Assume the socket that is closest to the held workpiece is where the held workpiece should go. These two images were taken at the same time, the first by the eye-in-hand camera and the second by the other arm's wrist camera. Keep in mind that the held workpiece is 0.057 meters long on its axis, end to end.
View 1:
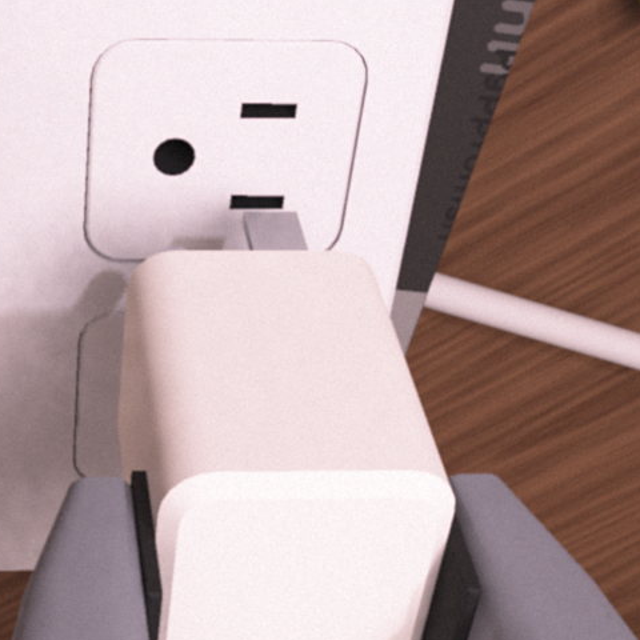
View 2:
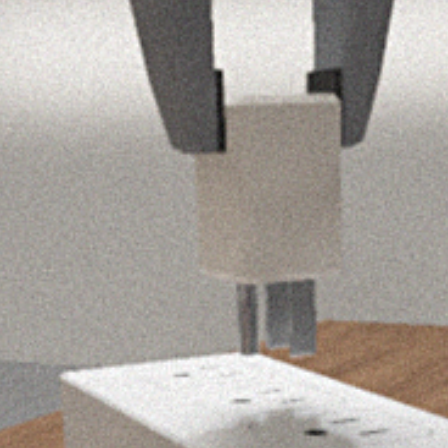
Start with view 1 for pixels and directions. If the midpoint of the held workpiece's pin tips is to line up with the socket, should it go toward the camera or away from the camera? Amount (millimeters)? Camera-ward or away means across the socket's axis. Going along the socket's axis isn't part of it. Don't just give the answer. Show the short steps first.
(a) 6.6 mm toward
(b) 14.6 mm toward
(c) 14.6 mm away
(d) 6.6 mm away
View 1: leading end at (220, 260), socket at (221, 157)
View 2: leading end at (271, 353), socket at (263, 398)
Let g be the gap along the axis, d the offset away from view 1's camera, and s the offset to the right in view 1
s ≈ -3.0 mm
In view 1 it looks 11.8 mm out along the axis: 0.51 g + 0.86 d + 0.01 s = 11.8
In view 2 it looks 10.4 mm out along the axis: 0.98 g - 0.15 d + 0.14 s = 10.4
Solving: g = 12.1 mm, d = 6.6 mm
Answer: a
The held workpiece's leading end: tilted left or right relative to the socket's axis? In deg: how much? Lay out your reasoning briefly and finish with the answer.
Leading end at (220, 260)
50 mm back along its center line: (285, 547)
If it were straight, that would be at (285, 547)
The difference has a component of 0.0 px left
At about 10.49 px/mm, that's 0.0 / 10.49 = 0.0 mm
Its back end leans asin(0.0 / 50) = 0° that way
Answer: 0°
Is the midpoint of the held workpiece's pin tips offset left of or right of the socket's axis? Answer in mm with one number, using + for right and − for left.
-3.0
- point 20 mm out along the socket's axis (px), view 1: (243, 245)
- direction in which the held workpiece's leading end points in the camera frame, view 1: [-0.05, -0.65, 0.76]
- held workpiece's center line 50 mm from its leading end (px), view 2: (265, 129)
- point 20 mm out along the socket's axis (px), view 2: (261, 315)
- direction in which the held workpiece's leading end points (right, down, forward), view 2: [0.03, 0.95, 0.31]
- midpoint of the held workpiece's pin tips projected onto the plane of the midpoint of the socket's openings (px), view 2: (272, 403)
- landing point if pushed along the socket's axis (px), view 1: (208, 207)
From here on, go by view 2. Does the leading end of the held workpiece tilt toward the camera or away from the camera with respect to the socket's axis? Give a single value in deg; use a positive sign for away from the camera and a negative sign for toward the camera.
0
